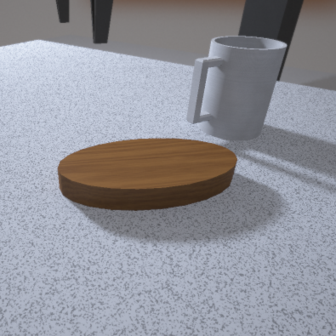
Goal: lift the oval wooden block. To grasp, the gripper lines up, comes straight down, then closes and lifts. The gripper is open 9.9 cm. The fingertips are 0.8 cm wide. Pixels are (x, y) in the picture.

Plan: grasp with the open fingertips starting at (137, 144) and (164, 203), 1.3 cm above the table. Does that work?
Yes
